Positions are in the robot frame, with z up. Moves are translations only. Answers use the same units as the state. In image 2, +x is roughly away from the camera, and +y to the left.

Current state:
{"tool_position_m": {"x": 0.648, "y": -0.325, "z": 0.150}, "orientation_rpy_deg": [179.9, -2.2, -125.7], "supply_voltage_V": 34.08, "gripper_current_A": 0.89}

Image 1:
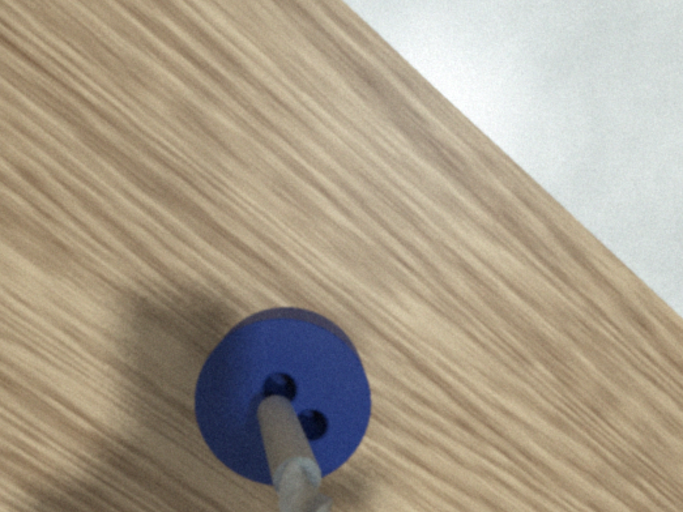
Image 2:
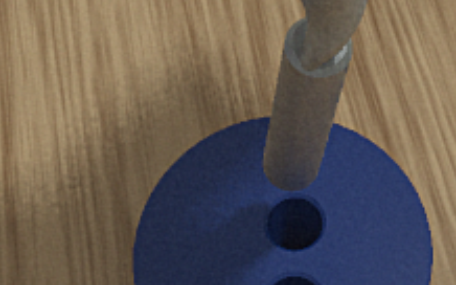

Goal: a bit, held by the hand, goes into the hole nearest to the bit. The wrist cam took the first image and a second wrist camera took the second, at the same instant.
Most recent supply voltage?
34.08 V
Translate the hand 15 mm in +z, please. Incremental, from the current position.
{"x": 0.000, "y": 0.000, "z": 0.015}
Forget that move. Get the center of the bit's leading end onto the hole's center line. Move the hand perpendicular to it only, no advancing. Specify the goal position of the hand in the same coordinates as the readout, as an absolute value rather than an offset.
{"x": 0.648, "y": -0.325, "z": 0.150}
